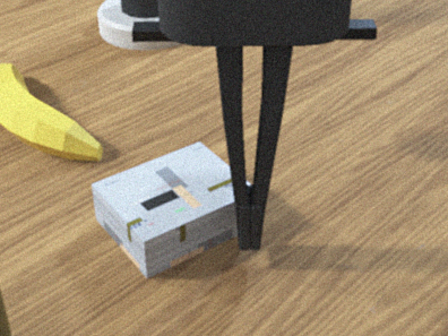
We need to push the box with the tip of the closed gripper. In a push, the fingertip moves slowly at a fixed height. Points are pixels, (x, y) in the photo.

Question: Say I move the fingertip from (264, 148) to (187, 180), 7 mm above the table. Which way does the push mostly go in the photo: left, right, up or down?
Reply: left

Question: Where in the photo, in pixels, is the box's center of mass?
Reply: (175, 205)

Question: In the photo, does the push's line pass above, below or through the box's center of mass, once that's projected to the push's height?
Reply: Above it

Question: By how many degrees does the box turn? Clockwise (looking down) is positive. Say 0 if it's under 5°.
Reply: -15
